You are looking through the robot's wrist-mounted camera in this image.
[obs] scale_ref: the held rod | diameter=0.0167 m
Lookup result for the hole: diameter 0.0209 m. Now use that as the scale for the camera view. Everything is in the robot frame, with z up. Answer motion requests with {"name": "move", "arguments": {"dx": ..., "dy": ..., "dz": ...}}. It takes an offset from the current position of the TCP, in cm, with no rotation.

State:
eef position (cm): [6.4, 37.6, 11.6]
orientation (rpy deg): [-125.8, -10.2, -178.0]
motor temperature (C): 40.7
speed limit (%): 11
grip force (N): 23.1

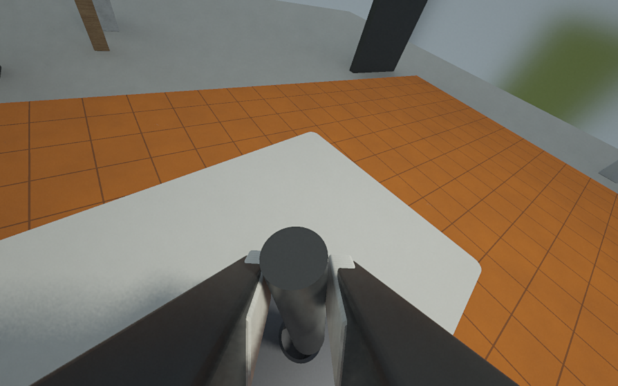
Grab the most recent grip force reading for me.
23.1 N
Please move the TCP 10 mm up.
{"name": "move", "arguments": {"dx": 0.0, "dy": 0.0, "dz": 1.0}}
